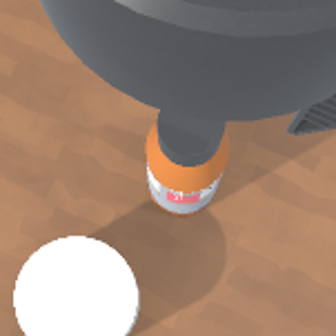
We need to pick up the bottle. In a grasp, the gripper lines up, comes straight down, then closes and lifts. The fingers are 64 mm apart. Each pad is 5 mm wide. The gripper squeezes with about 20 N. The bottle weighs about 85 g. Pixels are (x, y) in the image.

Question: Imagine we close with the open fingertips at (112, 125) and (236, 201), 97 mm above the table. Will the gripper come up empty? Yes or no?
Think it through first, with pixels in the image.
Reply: Way in: clear.
The fingers overlap it by 20 mm from their tips.
They meet a corner or a slope.
That's too steep for friction to hold.
Answer: Yes
